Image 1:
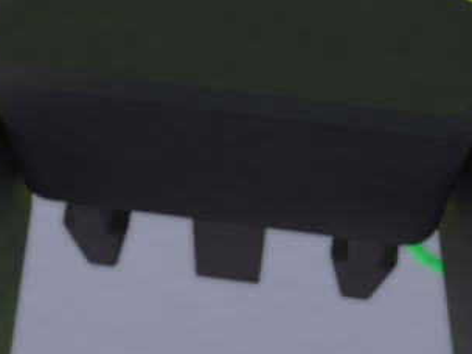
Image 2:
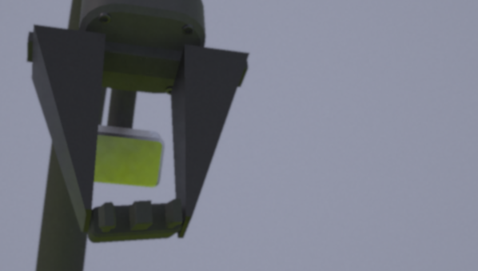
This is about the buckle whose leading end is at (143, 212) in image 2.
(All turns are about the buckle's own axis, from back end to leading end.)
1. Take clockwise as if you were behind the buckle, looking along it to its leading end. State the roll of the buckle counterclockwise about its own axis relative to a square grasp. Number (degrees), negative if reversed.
-7.1
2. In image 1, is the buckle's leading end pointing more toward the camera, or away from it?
Away
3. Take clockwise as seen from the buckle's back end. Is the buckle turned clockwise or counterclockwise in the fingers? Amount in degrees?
7.1° clockwise
